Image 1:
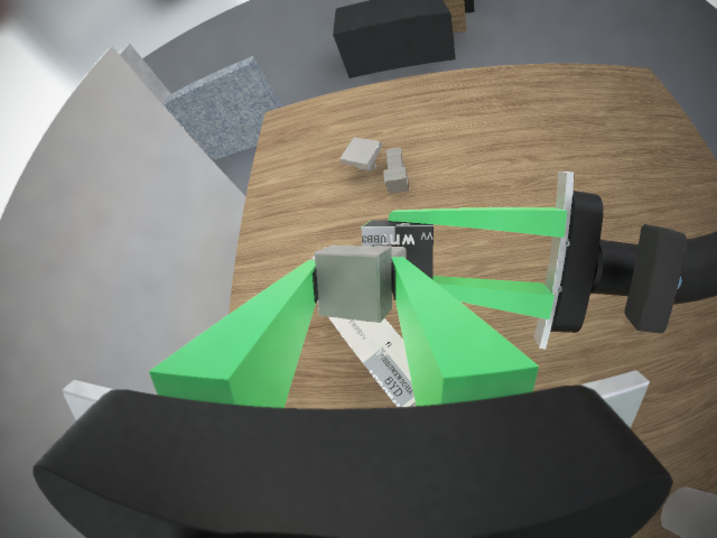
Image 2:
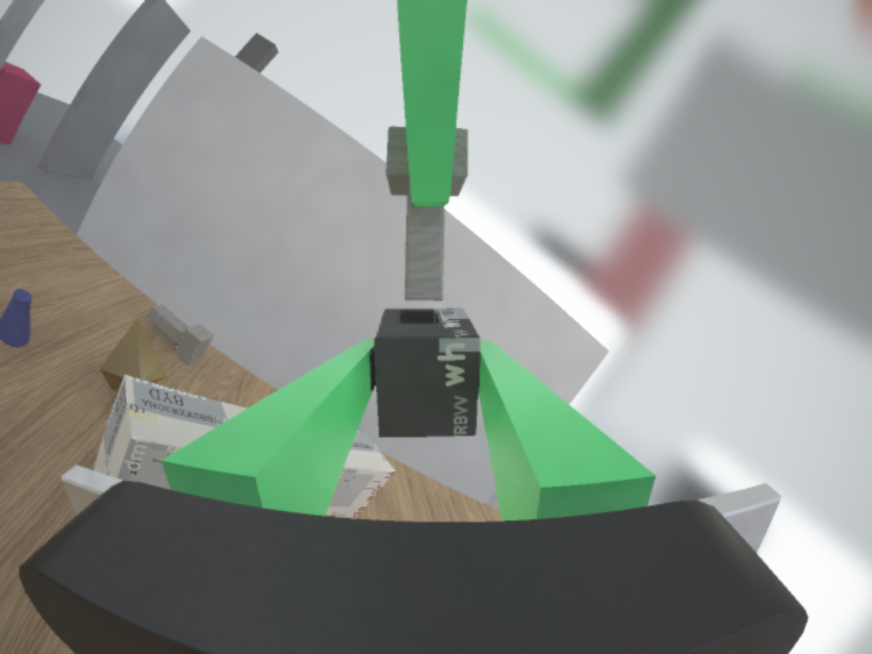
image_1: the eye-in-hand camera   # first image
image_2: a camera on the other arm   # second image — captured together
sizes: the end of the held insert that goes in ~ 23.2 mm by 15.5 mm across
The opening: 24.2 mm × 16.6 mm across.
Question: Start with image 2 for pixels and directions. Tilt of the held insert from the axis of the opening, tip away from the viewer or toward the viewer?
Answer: toward

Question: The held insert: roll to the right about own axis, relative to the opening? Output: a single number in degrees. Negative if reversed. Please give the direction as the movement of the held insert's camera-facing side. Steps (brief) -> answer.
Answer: Across its tip, its midline runs from (406, 300) to (440, 300)
Matched to the opening, that would run from (406, 300) to (440, 300)
So it's rolled about 0°
=> 0

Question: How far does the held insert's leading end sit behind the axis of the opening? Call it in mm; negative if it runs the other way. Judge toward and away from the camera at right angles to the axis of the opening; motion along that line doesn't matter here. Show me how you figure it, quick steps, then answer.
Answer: Image 2: tip at (423, 300), opening at (419, 316)
Image 1: tip at (389, 257), opening at (386, 257)
Let g be the gap along the axis, d the offset away from image 2's camera, and s the offset to the right in image 2
s ≈ 1.9 mm
In image 2 it looks 6.6 mm out along the axis: 0.97 g + 0.23 d = 6.6
In image 1 it looks 1.5 mm across the axis (right is positive): -0.9 d - 0.43 s = 1.5
Solving: g = 7.4 mm, d = -2.6 mm
=> -2.6
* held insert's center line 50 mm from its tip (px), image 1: (362, 276)
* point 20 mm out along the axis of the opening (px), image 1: (383, 264)
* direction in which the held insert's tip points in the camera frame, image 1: [0.35, -0.21, 0.91]
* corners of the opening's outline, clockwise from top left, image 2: (401, 310), (436, 310), (440, 322), (398, 323)
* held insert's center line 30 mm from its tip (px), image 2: (424, 230)
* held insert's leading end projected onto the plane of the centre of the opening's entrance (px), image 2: (423, 317)
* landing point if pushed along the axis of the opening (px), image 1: (390, 255)
